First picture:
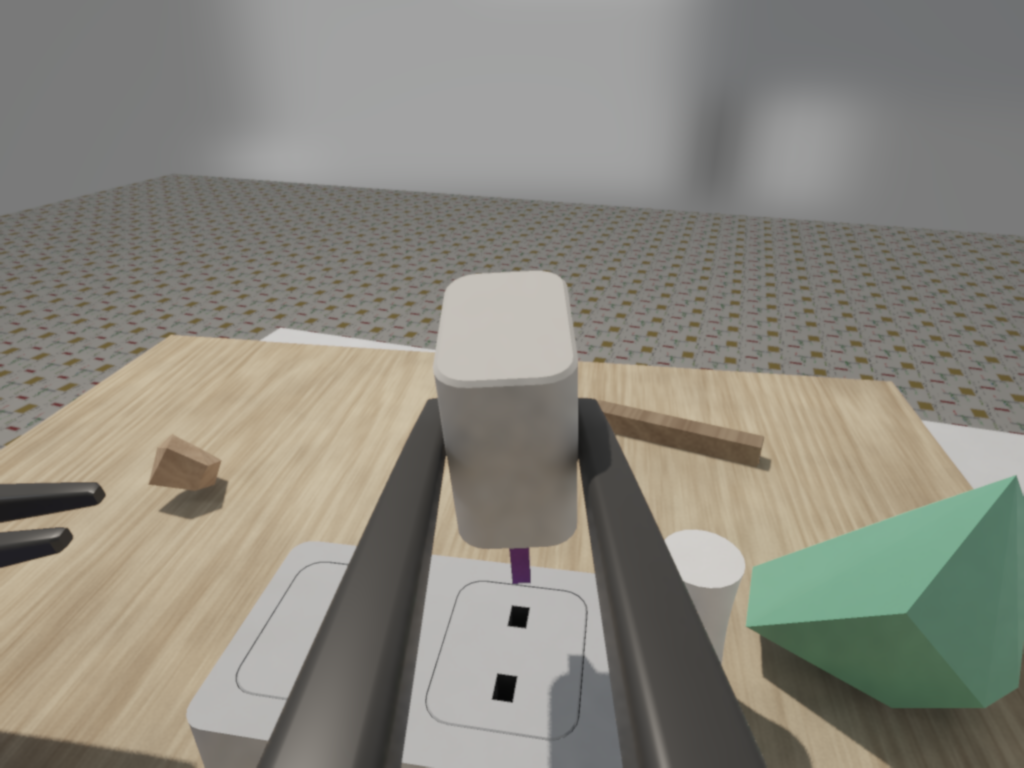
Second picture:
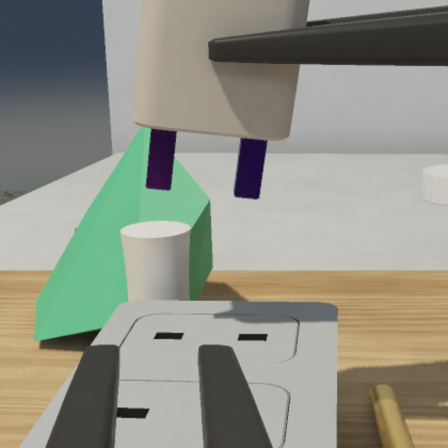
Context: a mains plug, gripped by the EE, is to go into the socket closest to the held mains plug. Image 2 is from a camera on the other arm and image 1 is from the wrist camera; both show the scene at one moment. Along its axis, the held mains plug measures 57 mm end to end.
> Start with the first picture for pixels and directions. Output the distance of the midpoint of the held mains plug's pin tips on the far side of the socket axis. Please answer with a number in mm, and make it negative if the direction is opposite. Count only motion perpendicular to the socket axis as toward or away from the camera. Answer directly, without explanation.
0.8
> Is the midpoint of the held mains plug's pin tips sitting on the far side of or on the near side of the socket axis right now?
Far side
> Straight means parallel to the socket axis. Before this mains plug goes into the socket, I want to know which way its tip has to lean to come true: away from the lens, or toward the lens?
Toward the lens
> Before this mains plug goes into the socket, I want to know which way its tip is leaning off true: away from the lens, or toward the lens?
Away from the lens
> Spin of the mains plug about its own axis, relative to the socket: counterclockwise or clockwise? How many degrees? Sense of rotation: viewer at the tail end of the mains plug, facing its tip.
Counterclockwise, 9°
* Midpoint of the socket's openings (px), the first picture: (512, 650)
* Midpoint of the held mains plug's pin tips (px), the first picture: (520, 532)
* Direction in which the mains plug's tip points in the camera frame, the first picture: [0.06, 0.80, 0.59]
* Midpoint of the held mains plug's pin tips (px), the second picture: (202, 192)
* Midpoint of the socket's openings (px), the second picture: (210, 336)
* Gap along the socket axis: 37.6 mm
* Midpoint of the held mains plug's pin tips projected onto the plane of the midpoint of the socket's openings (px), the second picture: (207, 334)
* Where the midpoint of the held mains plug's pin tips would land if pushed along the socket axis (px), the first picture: (519, 647)
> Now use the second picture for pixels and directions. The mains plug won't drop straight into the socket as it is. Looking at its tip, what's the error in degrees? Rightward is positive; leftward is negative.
-8°
